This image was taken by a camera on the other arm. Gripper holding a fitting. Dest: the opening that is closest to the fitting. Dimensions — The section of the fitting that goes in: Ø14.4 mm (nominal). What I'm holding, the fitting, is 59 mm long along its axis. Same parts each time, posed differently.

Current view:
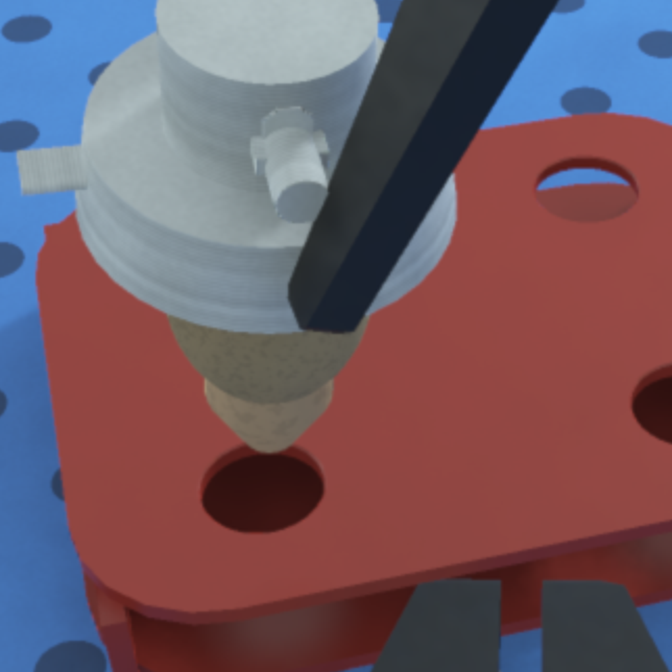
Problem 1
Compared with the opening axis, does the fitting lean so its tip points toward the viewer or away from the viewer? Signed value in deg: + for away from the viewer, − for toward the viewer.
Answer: +5

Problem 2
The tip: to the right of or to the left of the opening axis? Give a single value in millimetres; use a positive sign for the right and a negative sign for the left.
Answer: +1.7

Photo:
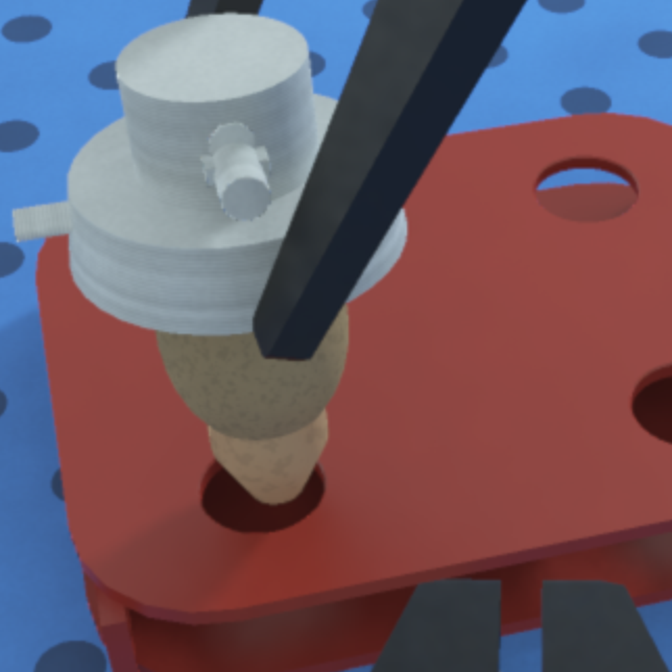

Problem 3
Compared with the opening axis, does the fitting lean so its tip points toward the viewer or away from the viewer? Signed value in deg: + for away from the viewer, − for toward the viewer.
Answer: -7

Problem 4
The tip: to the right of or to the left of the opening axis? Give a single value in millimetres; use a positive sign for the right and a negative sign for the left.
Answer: +1.8

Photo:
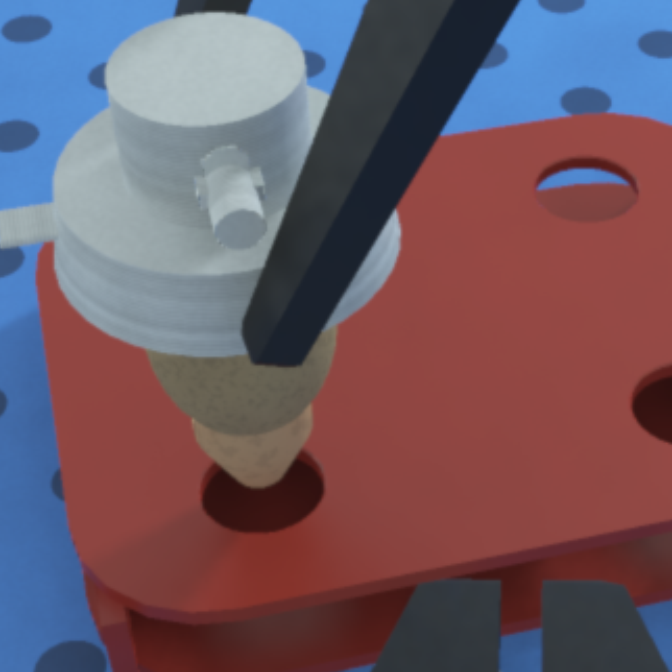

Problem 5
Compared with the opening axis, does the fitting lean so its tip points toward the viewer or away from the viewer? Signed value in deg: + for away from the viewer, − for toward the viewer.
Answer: 0

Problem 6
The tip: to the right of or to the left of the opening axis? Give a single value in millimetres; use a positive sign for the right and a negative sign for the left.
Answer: 0.0

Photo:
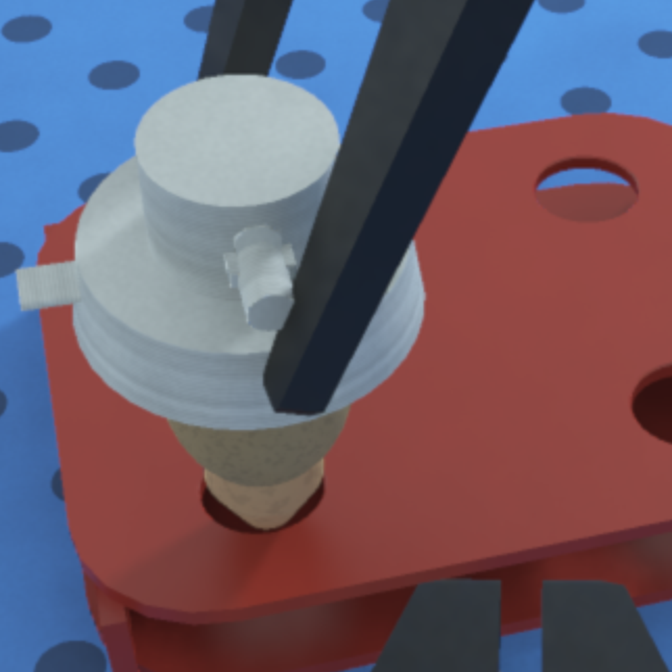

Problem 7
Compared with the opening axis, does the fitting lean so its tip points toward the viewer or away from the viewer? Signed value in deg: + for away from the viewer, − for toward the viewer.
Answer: +4

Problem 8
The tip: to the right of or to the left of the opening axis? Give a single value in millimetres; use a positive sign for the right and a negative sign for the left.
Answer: +0.3

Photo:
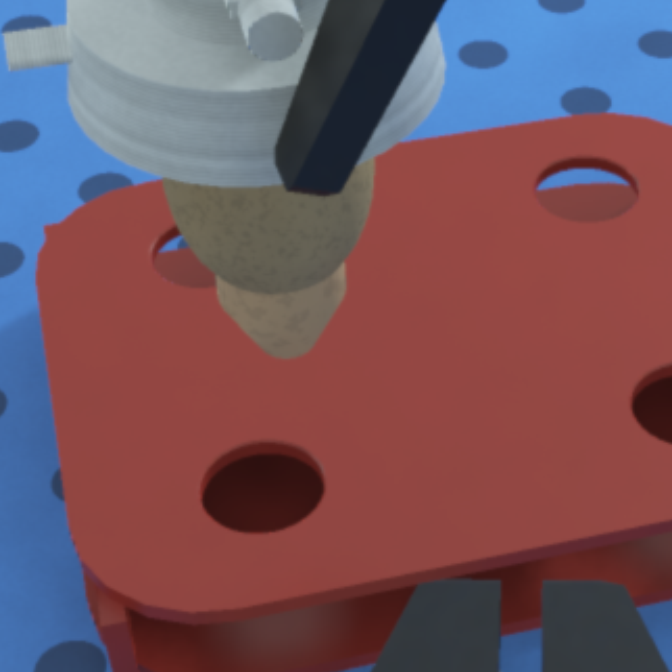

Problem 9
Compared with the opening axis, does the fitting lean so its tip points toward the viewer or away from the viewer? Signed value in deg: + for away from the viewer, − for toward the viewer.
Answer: 0

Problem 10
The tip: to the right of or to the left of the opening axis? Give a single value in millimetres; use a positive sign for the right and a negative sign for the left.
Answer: +5.2

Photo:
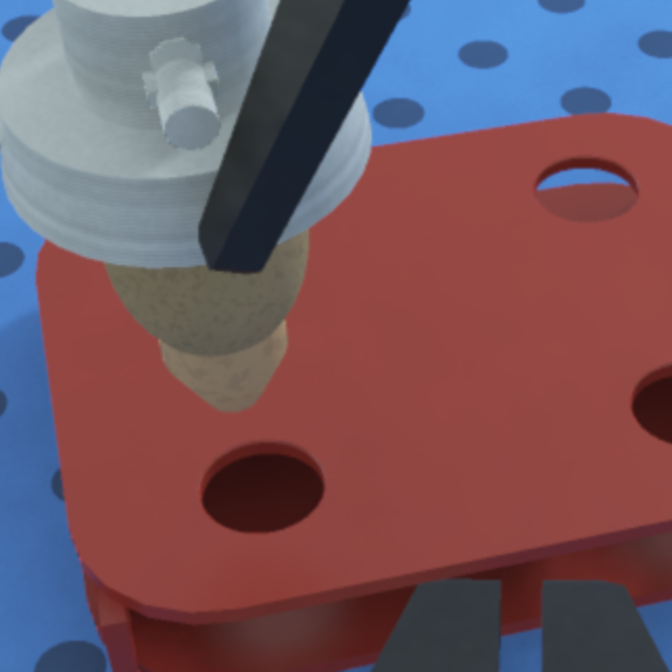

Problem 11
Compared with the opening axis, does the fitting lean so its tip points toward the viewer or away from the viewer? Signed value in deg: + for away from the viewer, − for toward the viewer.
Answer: +1

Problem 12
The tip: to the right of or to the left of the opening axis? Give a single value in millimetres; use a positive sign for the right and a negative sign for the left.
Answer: -1.8

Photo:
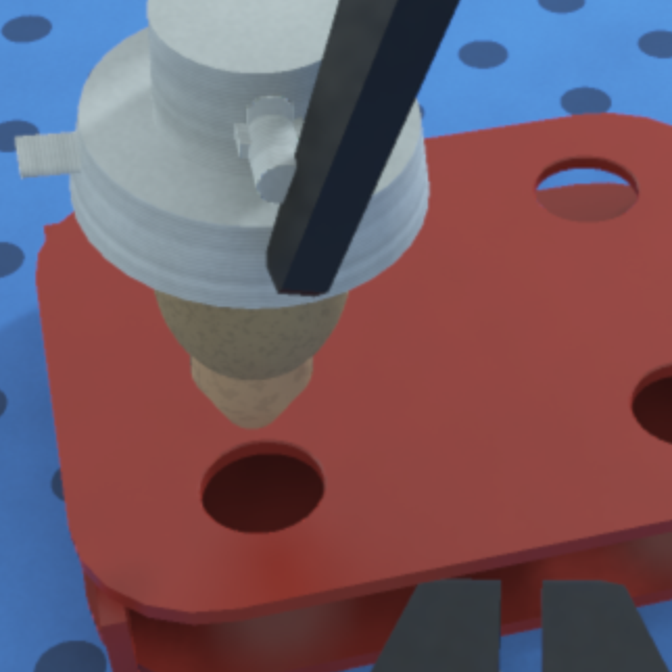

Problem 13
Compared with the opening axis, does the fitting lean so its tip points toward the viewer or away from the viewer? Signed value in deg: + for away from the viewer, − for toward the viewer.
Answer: +5

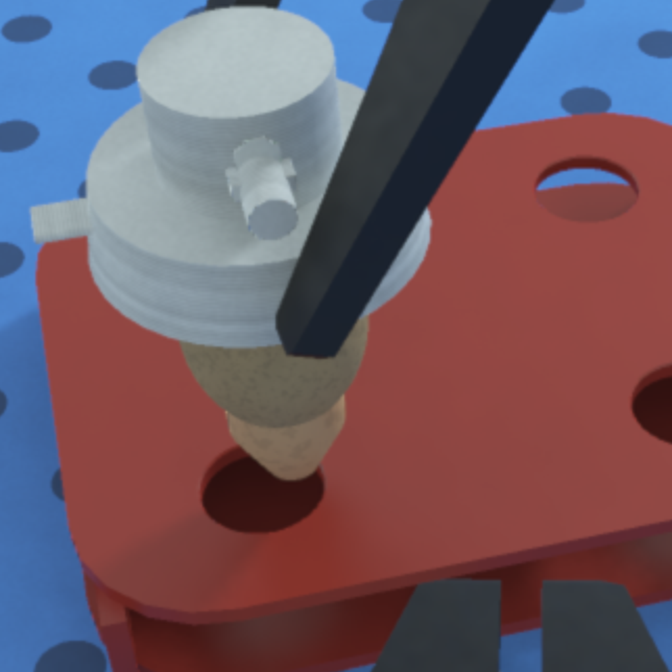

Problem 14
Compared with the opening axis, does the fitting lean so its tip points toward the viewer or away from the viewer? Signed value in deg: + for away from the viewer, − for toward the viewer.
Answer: 0

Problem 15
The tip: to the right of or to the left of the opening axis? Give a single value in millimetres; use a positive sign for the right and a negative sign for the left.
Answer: +4.3
